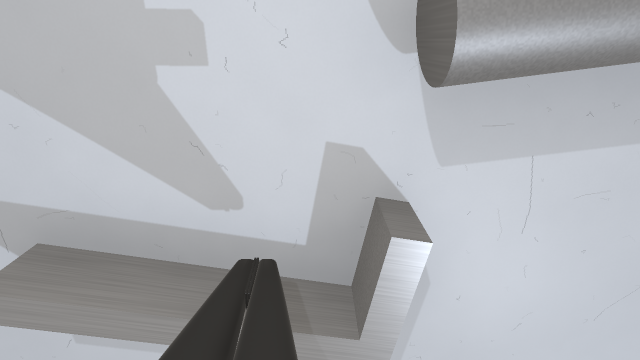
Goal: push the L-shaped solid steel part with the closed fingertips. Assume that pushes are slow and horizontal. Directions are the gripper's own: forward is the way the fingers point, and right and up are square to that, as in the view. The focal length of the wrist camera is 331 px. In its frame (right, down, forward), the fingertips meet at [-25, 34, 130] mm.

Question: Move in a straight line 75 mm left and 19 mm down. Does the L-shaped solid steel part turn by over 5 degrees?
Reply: Yes
